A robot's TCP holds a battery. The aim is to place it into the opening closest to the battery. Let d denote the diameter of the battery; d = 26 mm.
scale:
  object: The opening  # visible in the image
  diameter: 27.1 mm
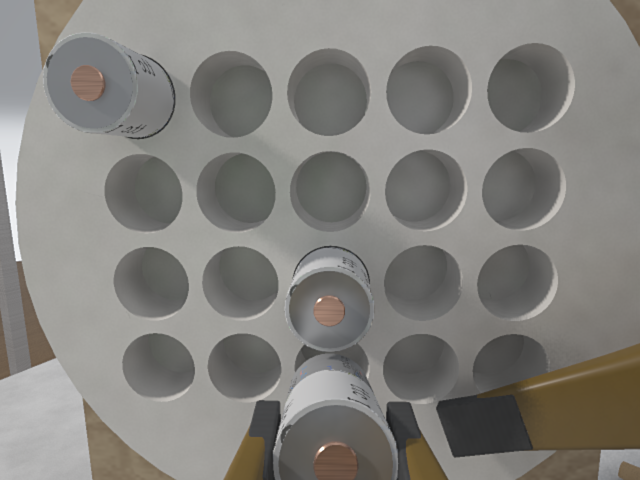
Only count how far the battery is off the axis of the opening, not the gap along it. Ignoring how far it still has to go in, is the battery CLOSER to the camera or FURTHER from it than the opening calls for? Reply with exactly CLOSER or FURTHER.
CLOSER
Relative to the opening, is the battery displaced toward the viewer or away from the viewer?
Toward the viewer
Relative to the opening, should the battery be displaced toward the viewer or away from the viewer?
Away from the viewer
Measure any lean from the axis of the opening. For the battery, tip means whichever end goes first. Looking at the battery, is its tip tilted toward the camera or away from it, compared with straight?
away
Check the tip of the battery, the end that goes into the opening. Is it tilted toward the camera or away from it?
Away from it
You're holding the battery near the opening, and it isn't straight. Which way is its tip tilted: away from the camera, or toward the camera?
away
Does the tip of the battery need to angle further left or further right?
Further right
